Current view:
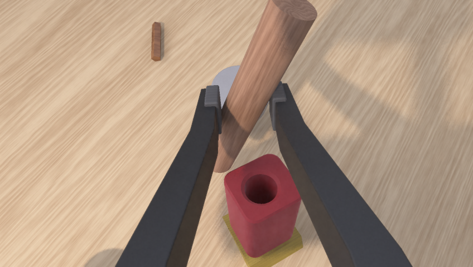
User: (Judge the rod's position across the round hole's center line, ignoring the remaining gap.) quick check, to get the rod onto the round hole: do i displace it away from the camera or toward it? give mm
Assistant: toward the camera, 15.5 mm
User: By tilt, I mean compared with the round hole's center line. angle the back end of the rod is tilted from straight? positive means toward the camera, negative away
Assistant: -2°
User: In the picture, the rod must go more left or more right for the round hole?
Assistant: More right
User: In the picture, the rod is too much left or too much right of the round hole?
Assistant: Too much left
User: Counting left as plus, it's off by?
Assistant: 21.2 mm
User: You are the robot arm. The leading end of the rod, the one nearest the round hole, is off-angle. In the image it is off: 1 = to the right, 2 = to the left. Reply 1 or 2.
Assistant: 2
